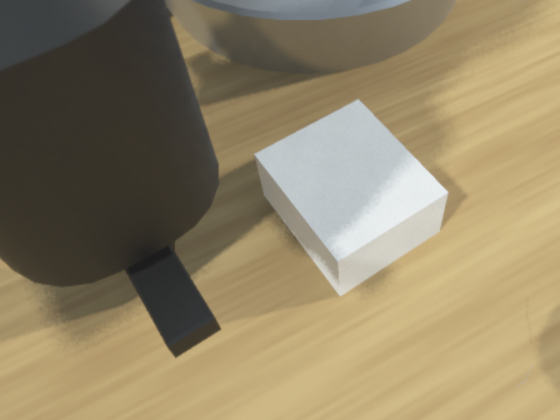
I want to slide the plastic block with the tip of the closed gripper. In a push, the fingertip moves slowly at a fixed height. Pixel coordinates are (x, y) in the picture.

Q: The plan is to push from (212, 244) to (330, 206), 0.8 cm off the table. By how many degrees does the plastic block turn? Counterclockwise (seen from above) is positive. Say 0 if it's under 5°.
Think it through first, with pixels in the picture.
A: In the picture, it goes mostly right.
The center of mass is at (349, 194). Projected to the push's height, it's at (349, 199).
The push's line passes through the center of mass.
Pushing right, through the center of mass, slides it with almost no turn.
Answer: 0
